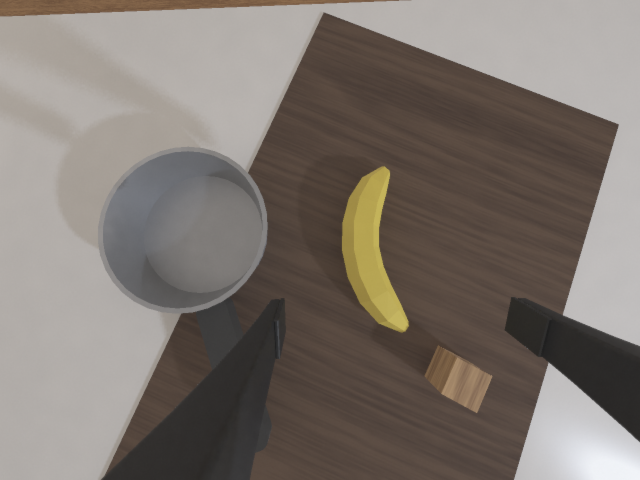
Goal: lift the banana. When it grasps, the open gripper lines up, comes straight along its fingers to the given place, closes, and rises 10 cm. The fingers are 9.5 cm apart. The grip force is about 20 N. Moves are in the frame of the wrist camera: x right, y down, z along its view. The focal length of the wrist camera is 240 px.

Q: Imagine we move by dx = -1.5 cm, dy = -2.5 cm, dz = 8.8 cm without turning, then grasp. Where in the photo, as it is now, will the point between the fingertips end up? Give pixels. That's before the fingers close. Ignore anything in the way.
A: [342, 247]

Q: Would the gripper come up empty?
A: No

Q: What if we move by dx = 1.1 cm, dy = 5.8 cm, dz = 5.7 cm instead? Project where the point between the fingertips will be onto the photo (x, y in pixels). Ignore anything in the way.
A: [385, 374]

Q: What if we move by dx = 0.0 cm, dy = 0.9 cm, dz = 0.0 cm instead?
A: [396, 335]

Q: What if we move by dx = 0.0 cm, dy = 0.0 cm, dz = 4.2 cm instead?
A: [374, 292]

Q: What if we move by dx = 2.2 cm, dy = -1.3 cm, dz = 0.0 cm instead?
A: [447, 283]

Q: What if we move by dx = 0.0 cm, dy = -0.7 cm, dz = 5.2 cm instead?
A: [370, 277]

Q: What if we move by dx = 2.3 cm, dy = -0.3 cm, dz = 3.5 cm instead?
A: [417, 290]

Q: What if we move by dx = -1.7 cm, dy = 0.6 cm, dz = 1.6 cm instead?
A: [352, 316]

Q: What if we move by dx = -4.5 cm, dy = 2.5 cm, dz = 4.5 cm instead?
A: [299, 332]
